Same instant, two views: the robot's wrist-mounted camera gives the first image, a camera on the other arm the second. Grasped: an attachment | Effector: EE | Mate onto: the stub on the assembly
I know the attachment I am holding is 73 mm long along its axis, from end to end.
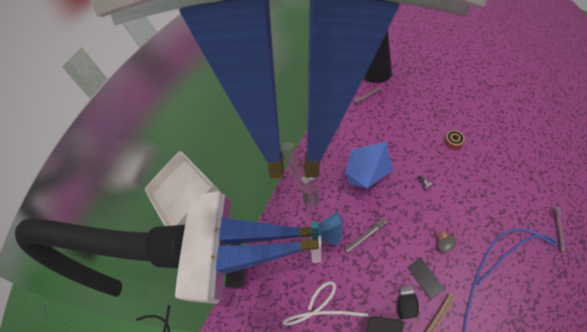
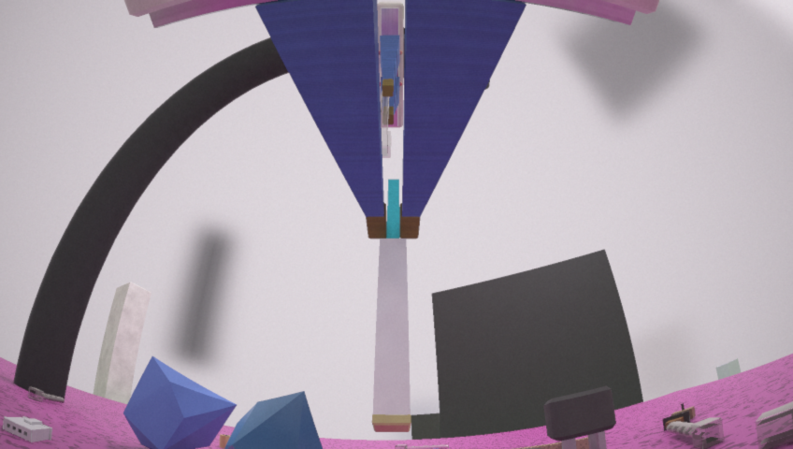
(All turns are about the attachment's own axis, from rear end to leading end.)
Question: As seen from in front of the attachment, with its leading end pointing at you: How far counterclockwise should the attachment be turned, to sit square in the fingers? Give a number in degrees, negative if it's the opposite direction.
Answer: 0
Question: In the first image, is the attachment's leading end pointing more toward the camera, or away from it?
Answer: Away
